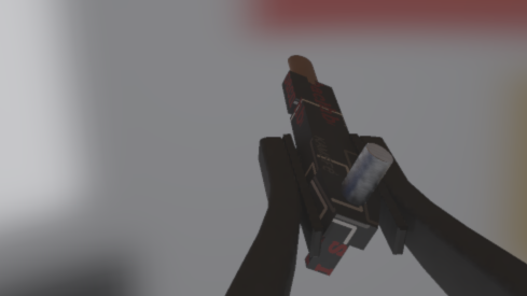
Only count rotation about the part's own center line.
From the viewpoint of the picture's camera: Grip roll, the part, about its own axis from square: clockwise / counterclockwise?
clockwise

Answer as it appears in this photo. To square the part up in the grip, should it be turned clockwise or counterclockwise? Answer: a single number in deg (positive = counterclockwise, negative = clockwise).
+21

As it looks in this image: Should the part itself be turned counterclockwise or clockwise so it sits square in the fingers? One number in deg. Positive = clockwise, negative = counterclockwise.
-21

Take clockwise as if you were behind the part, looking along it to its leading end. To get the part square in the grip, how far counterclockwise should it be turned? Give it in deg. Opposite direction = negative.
+21
